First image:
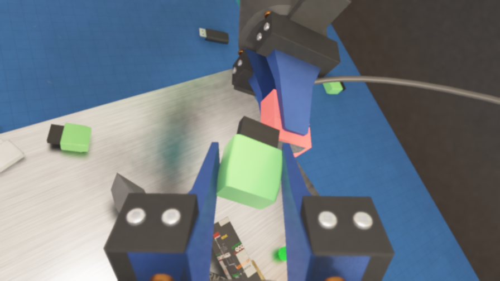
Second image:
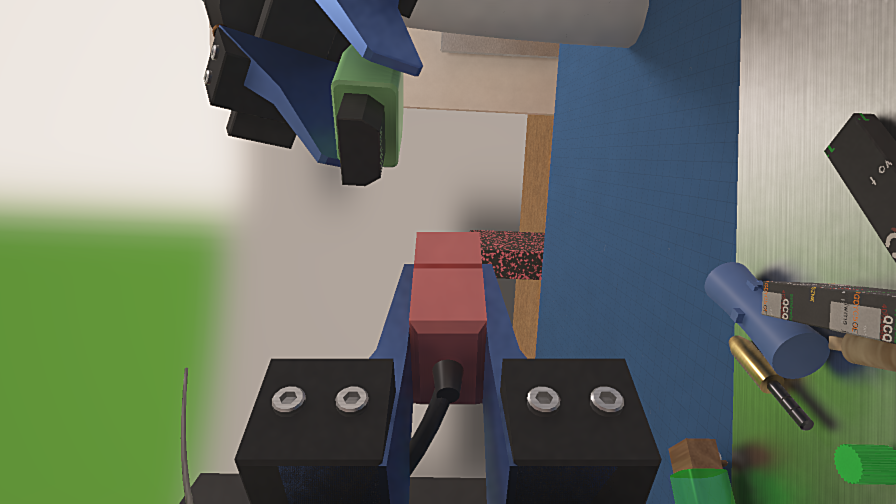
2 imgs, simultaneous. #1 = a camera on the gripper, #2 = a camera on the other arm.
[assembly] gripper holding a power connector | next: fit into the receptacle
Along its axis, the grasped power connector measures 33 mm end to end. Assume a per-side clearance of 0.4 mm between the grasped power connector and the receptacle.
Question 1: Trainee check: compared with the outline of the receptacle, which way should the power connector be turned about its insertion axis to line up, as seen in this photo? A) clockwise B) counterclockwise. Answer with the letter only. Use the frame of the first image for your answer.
A

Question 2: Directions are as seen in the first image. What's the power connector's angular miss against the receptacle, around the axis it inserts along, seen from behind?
4 degrees counterclockwise

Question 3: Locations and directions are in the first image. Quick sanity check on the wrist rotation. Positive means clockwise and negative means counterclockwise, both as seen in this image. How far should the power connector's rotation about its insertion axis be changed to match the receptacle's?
4°

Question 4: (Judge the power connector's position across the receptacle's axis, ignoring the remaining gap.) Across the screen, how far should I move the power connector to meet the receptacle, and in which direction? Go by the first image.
13.1 mm to the right

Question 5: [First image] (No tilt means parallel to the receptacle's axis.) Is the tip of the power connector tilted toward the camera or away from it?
away

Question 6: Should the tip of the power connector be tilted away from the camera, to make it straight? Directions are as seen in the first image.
No

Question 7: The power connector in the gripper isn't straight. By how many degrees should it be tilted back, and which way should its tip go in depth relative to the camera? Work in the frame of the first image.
4°, tip toward the camera

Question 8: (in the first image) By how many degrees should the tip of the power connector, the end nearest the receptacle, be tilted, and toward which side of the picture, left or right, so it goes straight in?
8° to the left

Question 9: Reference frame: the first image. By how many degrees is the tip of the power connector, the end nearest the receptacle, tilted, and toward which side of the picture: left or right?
8° to the right

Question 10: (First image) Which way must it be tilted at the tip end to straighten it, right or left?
left

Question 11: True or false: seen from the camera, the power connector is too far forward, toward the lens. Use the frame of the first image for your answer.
True
